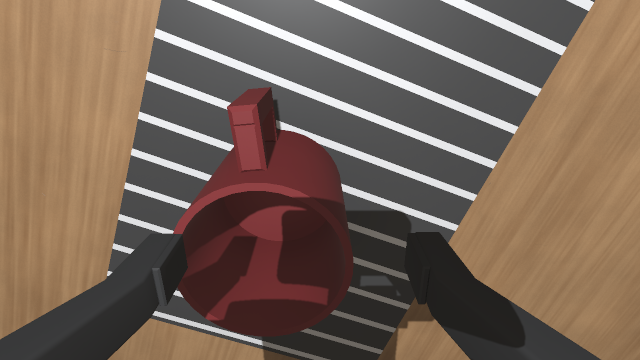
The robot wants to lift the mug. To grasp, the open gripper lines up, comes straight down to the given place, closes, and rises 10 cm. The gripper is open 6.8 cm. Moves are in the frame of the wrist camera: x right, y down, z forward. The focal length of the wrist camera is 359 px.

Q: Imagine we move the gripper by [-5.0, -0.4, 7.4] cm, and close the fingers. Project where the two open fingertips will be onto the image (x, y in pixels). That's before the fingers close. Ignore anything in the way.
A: [143, 214] and [274, 214]

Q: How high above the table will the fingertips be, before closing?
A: 4.6 cm

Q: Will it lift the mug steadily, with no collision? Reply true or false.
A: true
